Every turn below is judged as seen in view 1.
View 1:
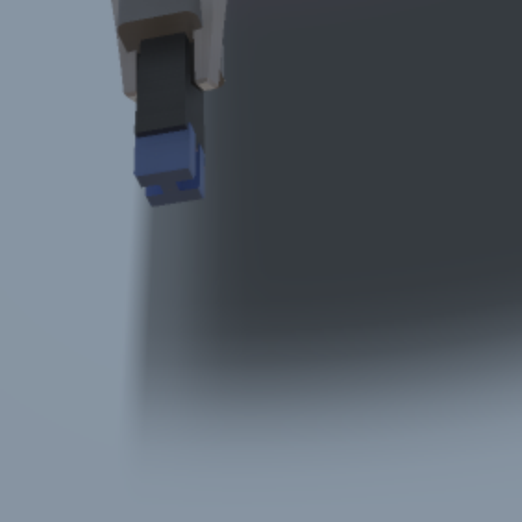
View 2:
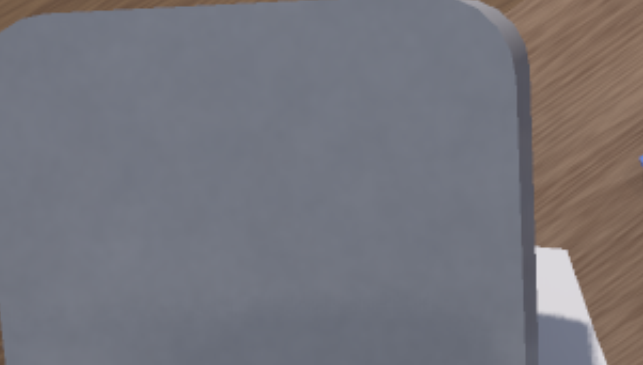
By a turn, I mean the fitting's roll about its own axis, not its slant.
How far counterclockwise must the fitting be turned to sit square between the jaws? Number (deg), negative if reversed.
8
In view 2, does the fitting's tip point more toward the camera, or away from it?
Away
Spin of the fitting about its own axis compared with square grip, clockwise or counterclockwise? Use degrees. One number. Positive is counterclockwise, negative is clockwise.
-8
